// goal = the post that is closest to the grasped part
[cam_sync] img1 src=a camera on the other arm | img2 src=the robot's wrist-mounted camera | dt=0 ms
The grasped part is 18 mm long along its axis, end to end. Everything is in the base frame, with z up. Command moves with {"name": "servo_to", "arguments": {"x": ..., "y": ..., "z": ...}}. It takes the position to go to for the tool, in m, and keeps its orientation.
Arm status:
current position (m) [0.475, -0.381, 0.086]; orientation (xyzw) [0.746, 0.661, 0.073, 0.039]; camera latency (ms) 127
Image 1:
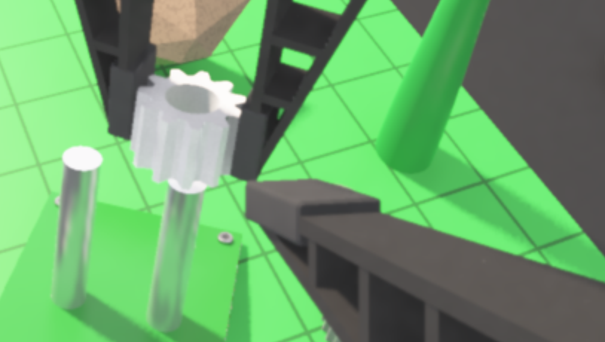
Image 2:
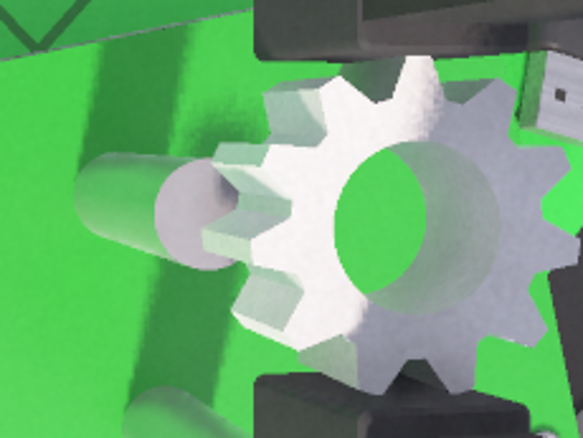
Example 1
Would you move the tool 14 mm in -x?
{"name": "servo_to", "arguments": {"x": 0.461, "y": -0.381, "z": 0.086}}
